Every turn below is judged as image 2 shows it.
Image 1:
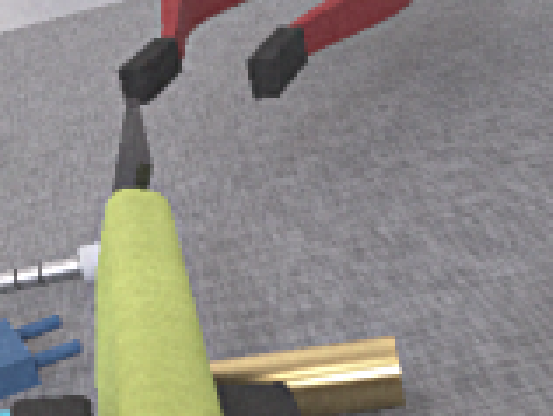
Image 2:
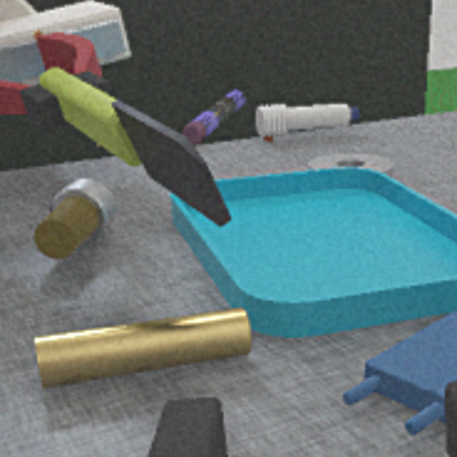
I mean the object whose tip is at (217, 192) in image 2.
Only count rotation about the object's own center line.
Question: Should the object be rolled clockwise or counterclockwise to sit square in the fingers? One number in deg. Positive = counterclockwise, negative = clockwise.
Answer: -12.5
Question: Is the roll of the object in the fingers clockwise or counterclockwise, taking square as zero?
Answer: Counterclockwise
